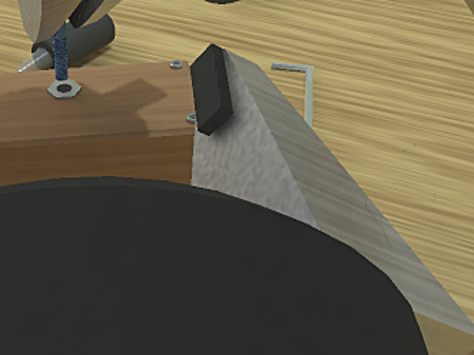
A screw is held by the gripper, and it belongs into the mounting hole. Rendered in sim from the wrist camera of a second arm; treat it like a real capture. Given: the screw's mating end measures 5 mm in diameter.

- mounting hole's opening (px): (64, 88)
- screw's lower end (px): (61, 77)
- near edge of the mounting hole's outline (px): (64, 92)
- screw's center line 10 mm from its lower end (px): (60, 54)
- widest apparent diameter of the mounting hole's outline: 16 px
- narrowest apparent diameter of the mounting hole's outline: 9 px
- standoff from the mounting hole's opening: 4.1 mm
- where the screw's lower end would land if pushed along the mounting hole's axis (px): (62, 87)

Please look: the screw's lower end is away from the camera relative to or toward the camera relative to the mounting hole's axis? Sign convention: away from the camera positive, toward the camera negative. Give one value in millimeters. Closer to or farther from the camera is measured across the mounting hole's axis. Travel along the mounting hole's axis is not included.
0.7

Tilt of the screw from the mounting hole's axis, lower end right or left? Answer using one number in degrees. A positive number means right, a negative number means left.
0

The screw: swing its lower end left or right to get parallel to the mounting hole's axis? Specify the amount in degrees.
0°

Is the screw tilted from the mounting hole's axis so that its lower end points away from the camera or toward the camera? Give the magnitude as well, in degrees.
0°
